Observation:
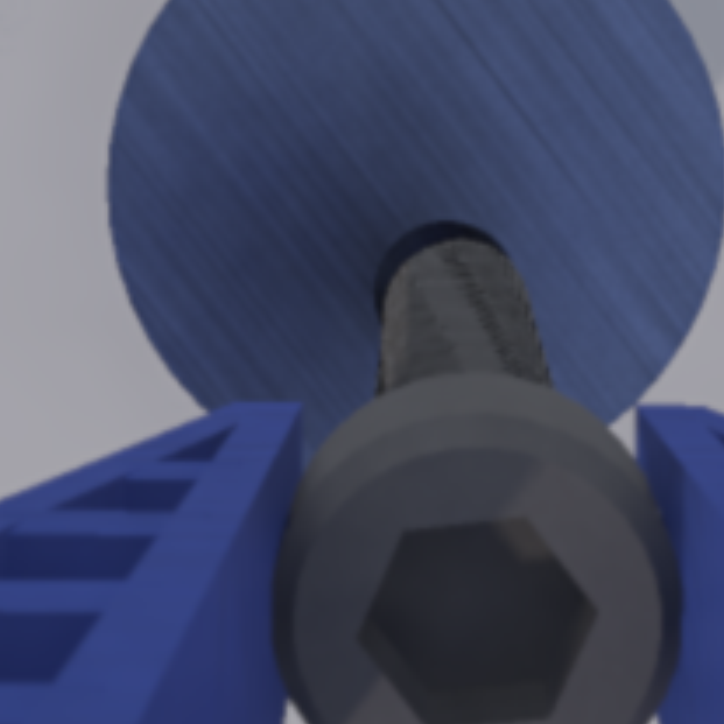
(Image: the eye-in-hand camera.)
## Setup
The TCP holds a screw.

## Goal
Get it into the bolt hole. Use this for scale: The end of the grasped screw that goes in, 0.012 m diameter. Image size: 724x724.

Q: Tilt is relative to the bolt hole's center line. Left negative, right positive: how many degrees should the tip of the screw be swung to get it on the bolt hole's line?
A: -4.5°
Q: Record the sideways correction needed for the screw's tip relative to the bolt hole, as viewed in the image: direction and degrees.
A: Left, 4.5°
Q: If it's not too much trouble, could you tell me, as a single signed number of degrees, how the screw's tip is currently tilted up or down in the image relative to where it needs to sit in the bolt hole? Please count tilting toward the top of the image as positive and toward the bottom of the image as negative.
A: +3.9°
